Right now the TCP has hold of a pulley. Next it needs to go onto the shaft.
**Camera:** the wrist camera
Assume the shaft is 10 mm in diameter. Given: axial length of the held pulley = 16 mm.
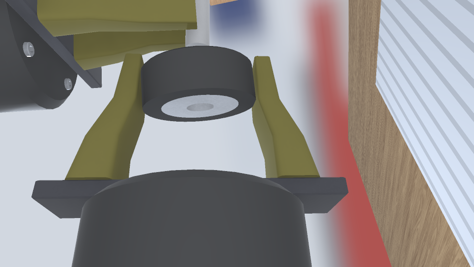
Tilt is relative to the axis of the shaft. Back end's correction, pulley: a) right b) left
b
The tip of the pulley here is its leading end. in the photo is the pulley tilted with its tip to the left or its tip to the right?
left
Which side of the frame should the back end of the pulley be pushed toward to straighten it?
Left
